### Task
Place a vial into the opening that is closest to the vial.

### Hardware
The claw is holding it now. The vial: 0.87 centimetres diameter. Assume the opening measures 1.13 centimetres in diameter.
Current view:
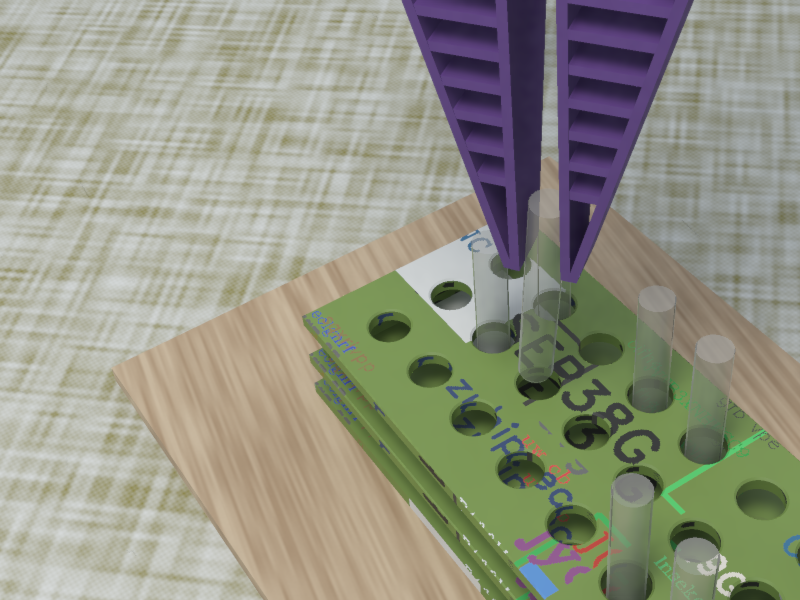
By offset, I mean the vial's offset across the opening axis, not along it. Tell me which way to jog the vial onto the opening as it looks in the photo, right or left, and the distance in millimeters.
Right, 1 millimeter

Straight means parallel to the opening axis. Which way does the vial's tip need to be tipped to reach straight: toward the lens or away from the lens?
Toward the lens, by 6.3°.

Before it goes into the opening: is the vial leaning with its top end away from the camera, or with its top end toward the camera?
toward

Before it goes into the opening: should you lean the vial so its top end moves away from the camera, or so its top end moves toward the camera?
away

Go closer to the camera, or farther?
Farther.

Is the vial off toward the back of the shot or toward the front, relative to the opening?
Toward the front

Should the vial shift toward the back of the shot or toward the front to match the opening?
Toward the back

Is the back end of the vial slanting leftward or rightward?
It slants rightward.
